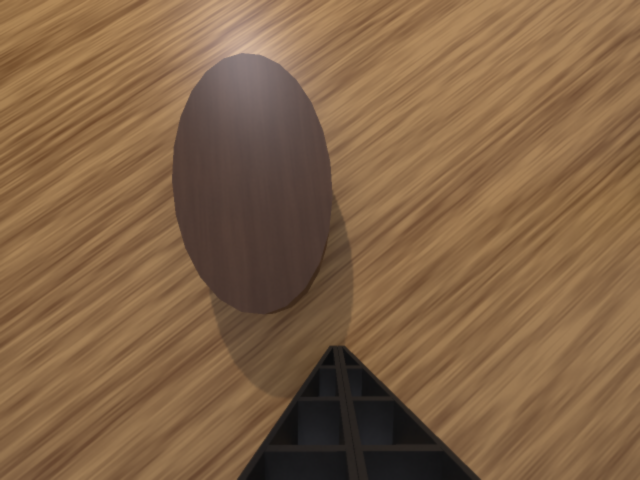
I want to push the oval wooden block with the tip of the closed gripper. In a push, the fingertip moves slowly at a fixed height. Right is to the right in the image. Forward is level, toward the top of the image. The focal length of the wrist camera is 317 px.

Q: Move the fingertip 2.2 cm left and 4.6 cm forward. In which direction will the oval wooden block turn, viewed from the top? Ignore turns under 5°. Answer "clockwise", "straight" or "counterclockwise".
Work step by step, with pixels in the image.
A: The push goes from [337, 359] to [294, 266].
In the image, it goes mostly up.
The center of mass is at [258, 185].
The push's line passes through the center of mass.
Pushing up, through the center of mass, slides it with almost no turn.
Answer: straight

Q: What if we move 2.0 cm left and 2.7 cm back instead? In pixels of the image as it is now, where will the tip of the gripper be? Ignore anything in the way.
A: [296, 418]

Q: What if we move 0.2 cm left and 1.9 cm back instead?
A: [333, 400]

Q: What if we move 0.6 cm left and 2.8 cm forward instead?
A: [325, 300]

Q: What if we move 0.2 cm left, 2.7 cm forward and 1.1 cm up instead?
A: [333, 303]

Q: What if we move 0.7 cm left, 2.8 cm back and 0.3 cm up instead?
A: [324, 424]

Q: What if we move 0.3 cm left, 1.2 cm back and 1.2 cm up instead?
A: [332, 391]
